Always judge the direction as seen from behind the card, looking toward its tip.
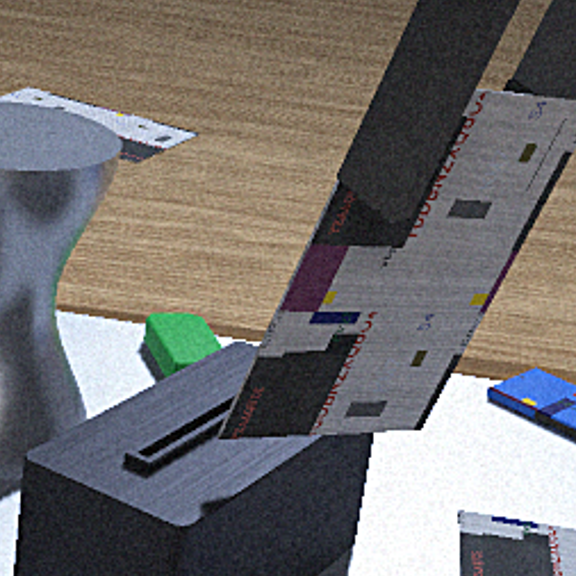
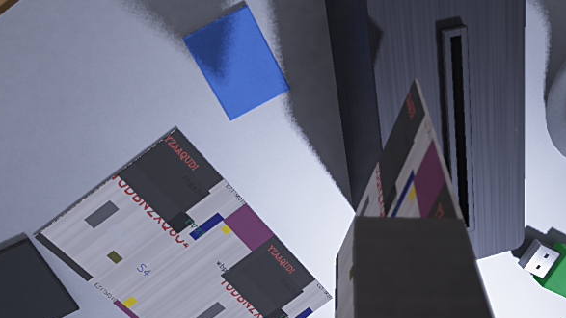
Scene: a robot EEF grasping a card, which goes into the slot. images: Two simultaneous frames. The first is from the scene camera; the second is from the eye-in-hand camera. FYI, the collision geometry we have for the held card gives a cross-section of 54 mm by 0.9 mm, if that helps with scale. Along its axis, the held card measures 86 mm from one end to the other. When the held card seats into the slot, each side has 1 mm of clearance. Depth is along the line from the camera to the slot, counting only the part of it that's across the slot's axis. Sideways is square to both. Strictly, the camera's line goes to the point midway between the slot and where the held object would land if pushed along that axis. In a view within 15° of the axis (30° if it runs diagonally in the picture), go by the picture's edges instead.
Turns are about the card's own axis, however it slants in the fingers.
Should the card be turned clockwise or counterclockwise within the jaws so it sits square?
counterclockwise
